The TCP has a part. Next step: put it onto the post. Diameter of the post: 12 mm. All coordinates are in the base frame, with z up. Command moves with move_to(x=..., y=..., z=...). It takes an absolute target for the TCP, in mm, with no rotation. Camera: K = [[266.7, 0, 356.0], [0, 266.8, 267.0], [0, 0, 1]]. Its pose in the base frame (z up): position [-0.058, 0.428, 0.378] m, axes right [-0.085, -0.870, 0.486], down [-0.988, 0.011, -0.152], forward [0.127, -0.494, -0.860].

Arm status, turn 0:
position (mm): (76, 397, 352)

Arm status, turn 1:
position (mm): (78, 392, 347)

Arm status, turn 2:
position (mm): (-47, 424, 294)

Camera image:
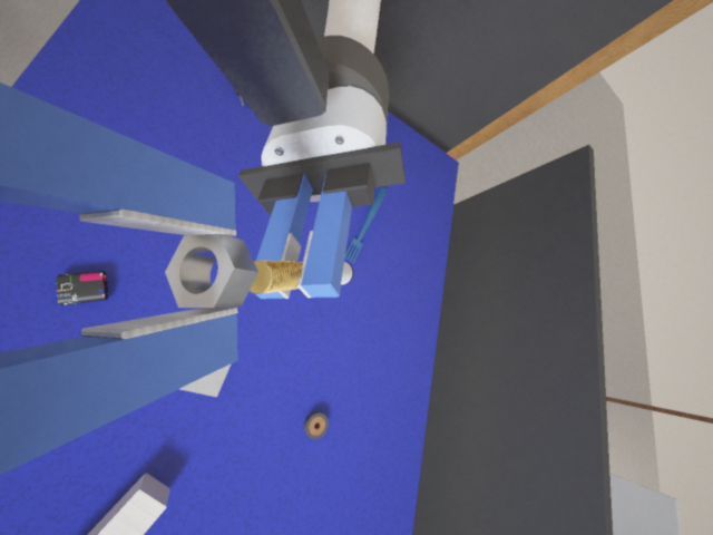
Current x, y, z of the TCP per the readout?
(-47, 424, 294)

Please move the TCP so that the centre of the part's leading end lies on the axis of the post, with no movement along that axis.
move_to(x=-48, y=423, z=294)

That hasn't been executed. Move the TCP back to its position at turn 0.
move_to(x=76, y=397, z=352)
